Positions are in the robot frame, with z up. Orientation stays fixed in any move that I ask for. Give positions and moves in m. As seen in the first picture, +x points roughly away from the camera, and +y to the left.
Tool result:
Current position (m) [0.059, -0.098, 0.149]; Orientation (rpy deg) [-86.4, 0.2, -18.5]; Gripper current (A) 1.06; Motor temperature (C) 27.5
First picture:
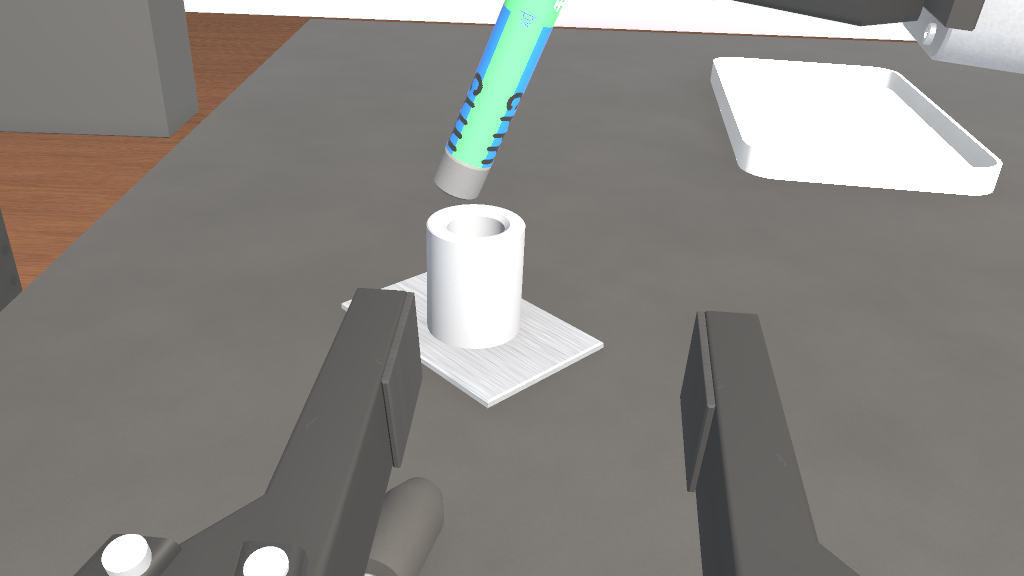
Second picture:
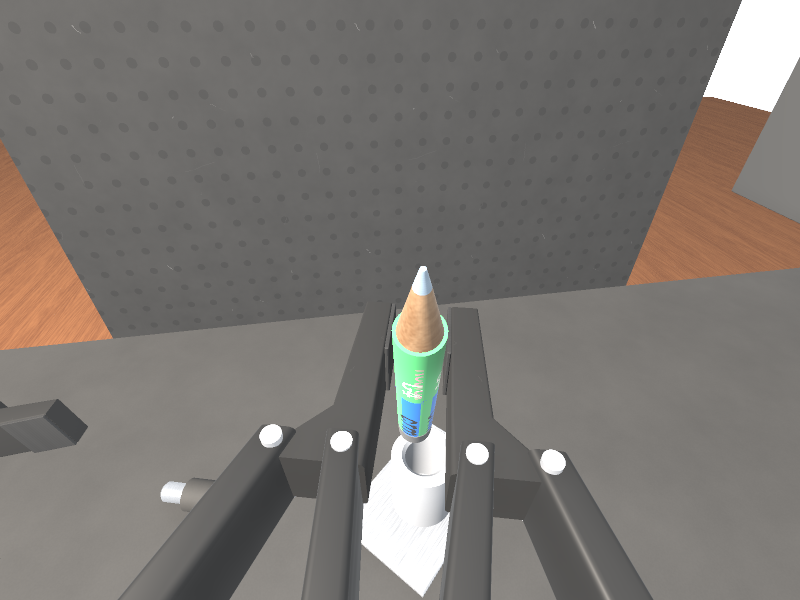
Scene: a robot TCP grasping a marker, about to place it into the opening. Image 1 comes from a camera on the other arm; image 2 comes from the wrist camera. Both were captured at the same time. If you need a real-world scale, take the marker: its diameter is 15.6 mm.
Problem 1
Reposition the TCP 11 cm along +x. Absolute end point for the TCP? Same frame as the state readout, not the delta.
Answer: [0.169, -0.098, 0.149]

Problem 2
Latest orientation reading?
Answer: [-86.4, 0.2, -18.5]

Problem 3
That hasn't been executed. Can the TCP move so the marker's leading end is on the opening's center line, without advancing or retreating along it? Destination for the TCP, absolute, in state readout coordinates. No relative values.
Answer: [0.063, -0.105, 0.149]
